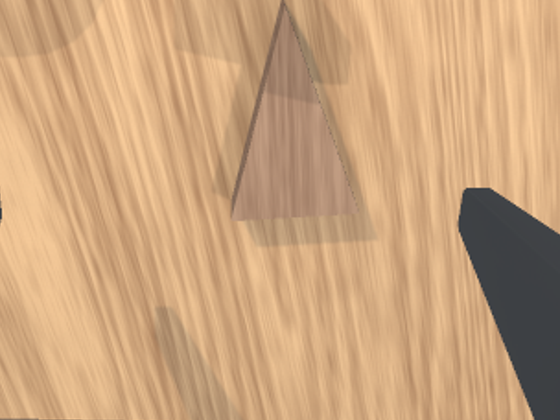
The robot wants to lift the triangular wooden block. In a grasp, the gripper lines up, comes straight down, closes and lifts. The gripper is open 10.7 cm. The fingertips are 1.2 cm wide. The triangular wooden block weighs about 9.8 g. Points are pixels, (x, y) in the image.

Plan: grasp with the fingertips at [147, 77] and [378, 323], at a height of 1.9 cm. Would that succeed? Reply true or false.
false
